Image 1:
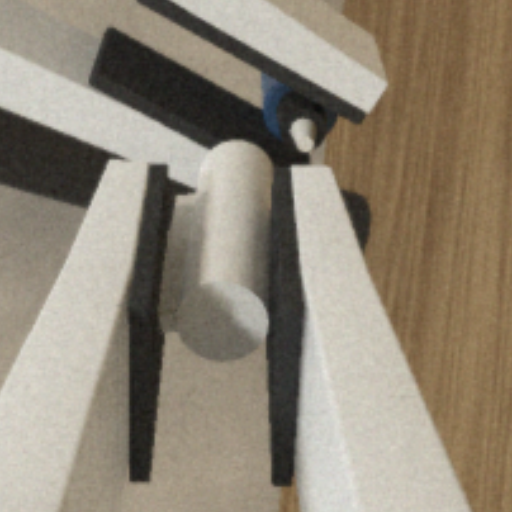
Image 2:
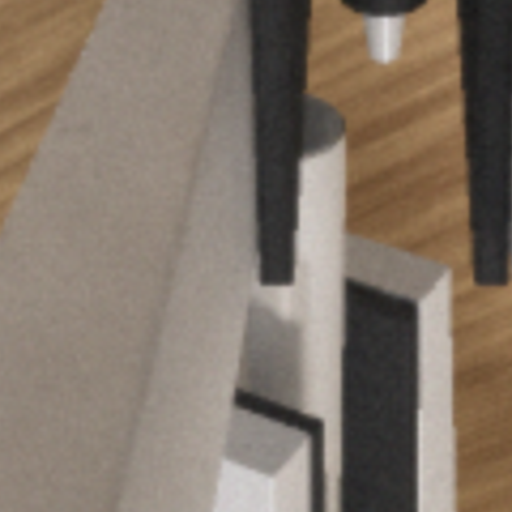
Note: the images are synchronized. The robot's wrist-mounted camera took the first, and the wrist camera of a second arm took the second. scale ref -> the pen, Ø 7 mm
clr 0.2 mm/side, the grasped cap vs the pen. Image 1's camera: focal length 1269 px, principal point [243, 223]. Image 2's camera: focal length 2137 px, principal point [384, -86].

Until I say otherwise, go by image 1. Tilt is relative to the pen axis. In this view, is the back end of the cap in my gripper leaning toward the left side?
Yes
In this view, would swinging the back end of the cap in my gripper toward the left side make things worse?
Yes
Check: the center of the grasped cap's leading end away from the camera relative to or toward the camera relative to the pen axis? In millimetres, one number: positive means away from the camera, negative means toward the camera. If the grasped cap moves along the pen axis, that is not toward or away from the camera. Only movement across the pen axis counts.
+2.7
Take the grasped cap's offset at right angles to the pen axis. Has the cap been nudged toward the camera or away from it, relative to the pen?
Away from it
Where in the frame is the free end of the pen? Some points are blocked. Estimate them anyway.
[305, 144]
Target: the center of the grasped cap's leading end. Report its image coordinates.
[237, 173]
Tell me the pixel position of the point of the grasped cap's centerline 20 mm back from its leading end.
[230, 242]
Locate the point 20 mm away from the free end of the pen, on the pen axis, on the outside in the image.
[313, 209]
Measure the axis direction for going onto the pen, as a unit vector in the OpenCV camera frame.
[0.00, -0.43, 0.90]
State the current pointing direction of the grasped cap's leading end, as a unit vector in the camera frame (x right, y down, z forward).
[0.04, -0.43, 0.90]
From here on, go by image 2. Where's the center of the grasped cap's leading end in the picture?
[276, 122]
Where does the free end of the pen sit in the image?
[384, 53]
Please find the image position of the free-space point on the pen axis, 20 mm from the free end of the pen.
[384, 280]
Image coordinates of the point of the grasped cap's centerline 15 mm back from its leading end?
[276, 301]
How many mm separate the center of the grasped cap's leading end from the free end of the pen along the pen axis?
1.9 mm
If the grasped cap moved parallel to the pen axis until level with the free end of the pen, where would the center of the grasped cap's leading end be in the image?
[276, 99]
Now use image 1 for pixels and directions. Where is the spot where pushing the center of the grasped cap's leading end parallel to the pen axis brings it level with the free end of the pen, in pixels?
[237, 168]
